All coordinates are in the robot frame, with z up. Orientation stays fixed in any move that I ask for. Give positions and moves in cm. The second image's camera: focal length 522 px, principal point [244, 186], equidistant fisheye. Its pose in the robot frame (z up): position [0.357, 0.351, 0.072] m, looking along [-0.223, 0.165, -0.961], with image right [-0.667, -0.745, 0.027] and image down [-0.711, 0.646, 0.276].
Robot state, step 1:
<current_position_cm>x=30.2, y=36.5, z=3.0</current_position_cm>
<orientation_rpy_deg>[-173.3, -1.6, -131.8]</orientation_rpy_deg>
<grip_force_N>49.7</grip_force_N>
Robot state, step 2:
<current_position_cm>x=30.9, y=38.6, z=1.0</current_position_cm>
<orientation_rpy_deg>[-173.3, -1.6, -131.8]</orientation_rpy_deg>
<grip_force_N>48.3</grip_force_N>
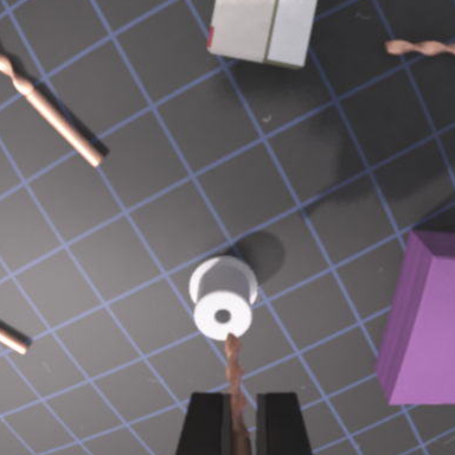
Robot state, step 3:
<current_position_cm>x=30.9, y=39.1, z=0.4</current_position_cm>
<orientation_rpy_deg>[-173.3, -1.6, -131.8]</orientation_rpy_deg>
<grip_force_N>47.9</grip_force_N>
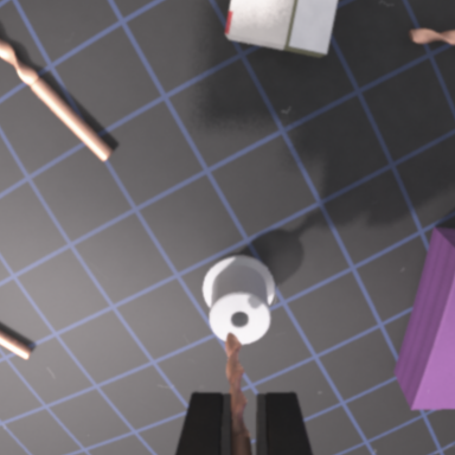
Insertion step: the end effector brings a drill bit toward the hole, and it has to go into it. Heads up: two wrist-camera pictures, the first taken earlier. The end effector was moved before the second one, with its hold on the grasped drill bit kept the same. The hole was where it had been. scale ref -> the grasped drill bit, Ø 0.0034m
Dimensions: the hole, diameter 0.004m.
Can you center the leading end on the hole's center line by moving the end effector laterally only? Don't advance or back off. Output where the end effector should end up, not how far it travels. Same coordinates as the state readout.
x=30.8, y=39.0, z=0.4
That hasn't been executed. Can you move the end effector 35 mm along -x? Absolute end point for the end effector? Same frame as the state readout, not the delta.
x=27.4, y=39.1, z=0.4
